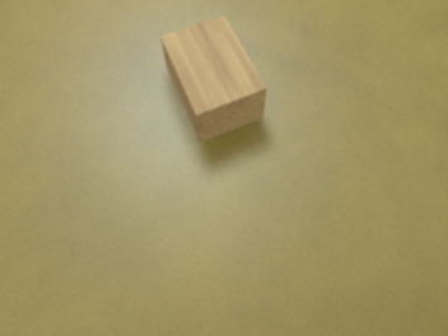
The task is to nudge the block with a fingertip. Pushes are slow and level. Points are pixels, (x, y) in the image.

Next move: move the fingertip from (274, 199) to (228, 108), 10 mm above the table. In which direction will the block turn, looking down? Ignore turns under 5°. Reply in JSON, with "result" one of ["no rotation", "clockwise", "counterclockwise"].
{"result": "no rotation"}
